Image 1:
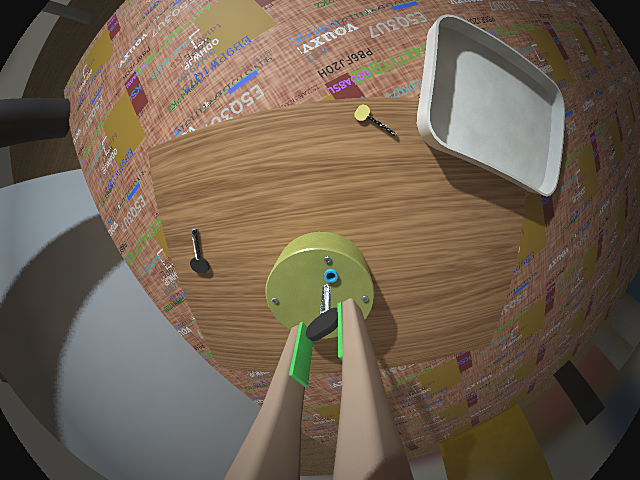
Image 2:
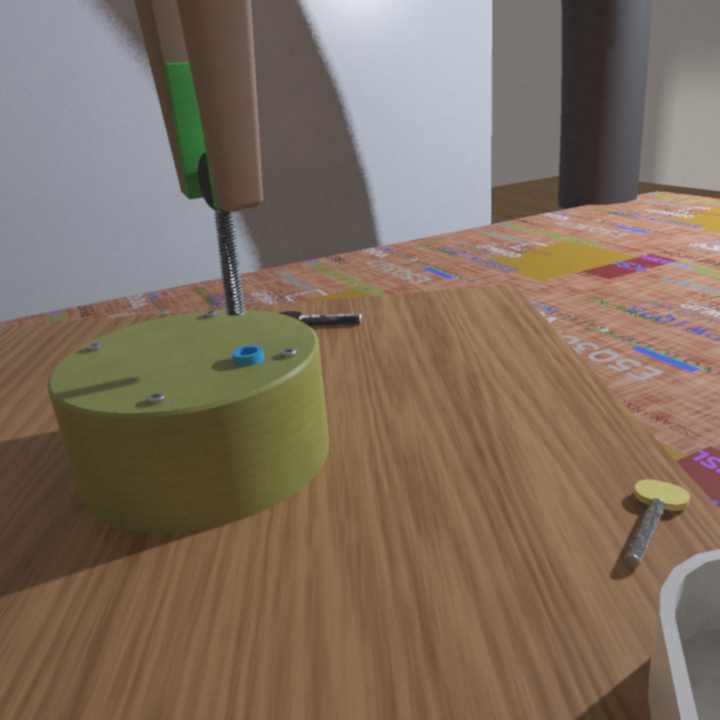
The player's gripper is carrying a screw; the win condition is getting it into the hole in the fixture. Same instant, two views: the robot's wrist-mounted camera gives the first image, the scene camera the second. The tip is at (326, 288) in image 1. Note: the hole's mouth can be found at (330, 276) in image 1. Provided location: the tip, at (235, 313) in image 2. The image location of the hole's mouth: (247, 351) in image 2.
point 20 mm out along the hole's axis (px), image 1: (330, 291)
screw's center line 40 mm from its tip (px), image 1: (323, 325)
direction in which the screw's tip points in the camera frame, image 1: [0.07, -0.29, 0.95]
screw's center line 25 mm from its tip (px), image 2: (226, 232)
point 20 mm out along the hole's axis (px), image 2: (237, 289)
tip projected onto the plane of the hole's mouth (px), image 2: (240, 348)
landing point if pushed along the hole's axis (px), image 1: (327, 279)
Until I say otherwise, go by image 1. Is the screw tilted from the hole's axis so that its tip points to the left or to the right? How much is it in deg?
right, 0.5 degrees
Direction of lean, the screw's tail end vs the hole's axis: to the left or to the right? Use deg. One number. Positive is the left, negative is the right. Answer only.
0.5
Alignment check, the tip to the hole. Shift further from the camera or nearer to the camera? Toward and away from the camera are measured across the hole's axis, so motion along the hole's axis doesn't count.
nearer
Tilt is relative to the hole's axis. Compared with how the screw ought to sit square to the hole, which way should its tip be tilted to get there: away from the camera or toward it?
Toward it
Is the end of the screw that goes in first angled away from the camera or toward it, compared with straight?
away
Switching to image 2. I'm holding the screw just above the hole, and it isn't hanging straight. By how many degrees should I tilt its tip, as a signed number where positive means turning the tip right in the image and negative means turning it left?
2.3°
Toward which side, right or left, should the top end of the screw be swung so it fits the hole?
left
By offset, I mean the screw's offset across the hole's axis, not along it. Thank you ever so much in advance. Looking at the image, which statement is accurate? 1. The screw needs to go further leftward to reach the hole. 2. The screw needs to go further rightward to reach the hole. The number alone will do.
2
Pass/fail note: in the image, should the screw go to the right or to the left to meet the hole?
To the right
